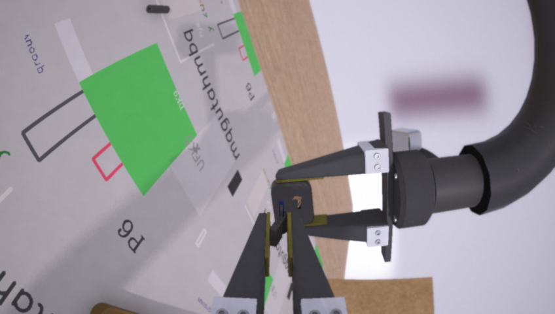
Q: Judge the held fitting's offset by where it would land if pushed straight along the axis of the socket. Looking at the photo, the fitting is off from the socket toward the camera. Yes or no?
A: Yes

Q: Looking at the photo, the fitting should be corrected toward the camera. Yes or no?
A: No

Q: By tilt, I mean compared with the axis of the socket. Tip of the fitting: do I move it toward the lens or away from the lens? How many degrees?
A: Away from the lens, 2°

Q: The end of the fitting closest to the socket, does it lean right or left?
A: It leans right.

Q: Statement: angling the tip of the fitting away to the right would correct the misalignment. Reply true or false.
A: false

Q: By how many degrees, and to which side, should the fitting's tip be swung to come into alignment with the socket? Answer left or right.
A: 20 degrees, left
